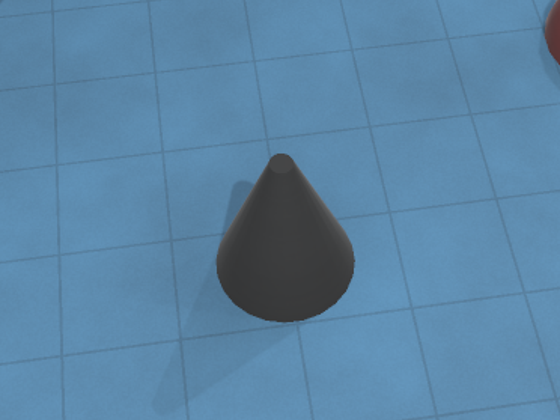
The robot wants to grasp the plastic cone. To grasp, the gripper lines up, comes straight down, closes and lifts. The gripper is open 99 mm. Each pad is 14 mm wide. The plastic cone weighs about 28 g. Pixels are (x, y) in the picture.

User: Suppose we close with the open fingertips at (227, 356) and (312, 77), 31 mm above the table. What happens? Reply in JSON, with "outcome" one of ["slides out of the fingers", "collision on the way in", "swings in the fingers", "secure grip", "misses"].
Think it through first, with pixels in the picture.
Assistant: Way in: clear.
The fingers overlap it by 21 mm from their tips.
Width at the pads: 21 mm
Once gripped, the pads press on it about 20° from head-on.
Weight: about 28 g
Center of mass: (284, 235), 2 mm horizontally from the middle of where it's gripped
The pads can hold that.
Answer: {"outcome": "secure grip"}
